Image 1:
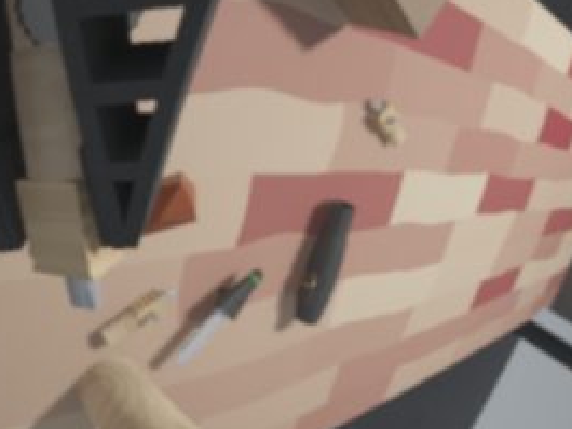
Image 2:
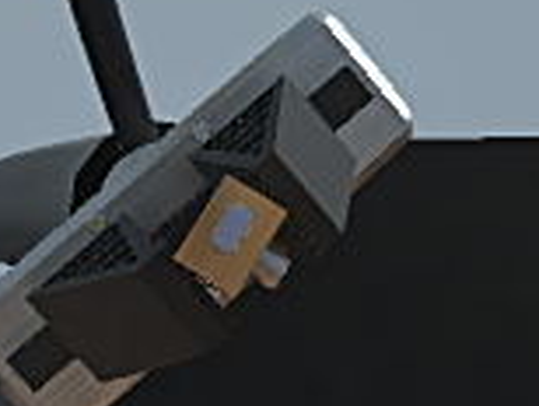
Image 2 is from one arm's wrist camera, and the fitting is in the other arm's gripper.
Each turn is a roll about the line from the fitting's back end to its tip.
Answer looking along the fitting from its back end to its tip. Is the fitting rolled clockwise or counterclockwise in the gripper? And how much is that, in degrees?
Clockwise, 17°
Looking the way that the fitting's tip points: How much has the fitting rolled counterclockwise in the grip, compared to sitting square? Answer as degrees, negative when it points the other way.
-17
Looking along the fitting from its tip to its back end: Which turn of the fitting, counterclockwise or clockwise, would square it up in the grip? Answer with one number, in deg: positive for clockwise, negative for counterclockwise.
+17
